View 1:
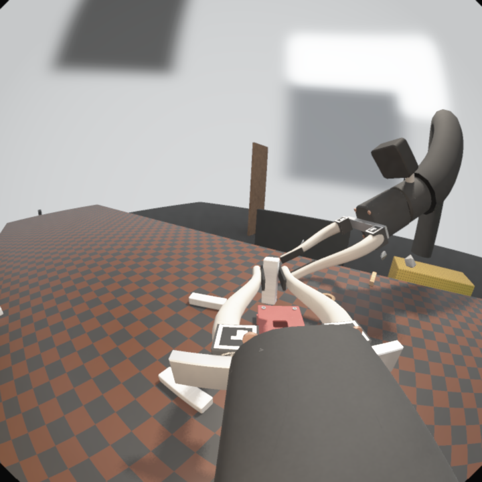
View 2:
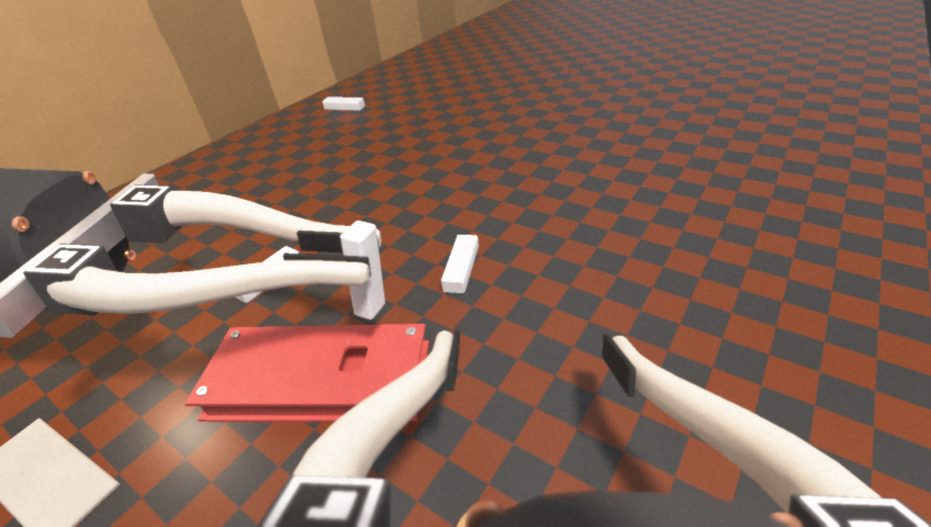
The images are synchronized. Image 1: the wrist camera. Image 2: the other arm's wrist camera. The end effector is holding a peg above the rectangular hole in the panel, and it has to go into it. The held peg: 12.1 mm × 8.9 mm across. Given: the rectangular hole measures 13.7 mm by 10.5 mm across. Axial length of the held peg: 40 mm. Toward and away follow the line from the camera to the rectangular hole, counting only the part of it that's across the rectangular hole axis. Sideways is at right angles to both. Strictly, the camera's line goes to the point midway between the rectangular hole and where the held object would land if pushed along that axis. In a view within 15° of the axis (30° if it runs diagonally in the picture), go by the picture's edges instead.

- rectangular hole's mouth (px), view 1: (280,323)
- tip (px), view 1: (268,302)
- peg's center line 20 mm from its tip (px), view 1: (270,281)
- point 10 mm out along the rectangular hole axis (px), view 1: (282,315)
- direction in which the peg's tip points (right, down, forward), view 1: [-0.02, 0.98, 0.18]
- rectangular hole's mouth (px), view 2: (353,358)
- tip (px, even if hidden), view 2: (370,308)
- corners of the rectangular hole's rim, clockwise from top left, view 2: (345,346), (368,345), (361,371), (337,371)
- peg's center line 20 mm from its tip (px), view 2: (364,271)
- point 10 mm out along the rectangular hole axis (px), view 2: (347,342)
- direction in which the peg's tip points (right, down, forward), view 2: [-0.01, 0.79, 0.61]
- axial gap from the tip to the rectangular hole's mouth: 17.7 mm
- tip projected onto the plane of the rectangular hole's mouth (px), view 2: (379,337)
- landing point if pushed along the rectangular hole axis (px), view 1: (266,317)

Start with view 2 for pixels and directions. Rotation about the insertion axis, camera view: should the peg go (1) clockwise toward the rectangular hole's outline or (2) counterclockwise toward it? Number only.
2

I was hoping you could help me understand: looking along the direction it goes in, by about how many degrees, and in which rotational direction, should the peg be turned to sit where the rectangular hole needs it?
18° counterclockwise

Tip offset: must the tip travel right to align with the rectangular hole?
no

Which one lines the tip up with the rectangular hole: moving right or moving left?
left

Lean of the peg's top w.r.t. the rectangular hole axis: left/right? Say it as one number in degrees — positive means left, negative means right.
-6

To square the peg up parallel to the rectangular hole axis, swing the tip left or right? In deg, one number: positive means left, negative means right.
-6

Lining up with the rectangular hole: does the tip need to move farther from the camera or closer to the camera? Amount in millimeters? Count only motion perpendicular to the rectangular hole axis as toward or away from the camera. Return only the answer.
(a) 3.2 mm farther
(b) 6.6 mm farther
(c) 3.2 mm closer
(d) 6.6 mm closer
d

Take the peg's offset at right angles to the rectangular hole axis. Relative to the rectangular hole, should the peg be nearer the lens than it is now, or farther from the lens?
Nearer

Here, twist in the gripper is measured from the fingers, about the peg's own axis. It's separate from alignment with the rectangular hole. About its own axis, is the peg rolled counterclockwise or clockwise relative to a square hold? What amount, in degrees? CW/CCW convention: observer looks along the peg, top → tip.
18 deg clockwise
